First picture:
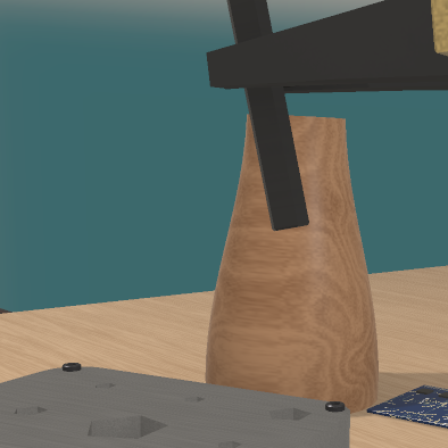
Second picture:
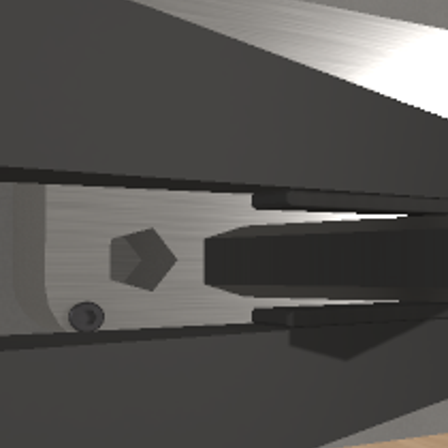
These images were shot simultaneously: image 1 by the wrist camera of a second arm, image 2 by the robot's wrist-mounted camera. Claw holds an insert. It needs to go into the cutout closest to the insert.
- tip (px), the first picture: (289, 228)
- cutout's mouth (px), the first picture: (289, 414)
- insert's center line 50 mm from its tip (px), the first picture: (247, 10)
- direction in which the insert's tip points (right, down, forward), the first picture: [0.17, 0.98, 0.12]
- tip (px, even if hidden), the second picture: (231, 261)
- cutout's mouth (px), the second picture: (141, 259)
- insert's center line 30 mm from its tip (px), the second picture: (387, 259)
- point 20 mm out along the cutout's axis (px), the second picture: (174, 259)
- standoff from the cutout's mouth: 44.9 mm
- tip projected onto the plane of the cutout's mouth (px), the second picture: (144, 261)
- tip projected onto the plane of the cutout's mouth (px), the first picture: (287, 413)
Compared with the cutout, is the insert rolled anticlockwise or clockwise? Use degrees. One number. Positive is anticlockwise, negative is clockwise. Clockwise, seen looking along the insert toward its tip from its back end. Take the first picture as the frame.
0
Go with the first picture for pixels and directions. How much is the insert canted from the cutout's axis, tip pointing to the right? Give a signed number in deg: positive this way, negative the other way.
12
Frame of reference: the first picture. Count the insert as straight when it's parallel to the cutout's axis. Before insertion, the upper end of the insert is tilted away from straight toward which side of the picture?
Left
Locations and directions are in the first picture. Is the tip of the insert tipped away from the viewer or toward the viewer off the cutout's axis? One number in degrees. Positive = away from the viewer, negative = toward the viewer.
-6
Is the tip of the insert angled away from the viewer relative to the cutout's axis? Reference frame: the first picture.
no
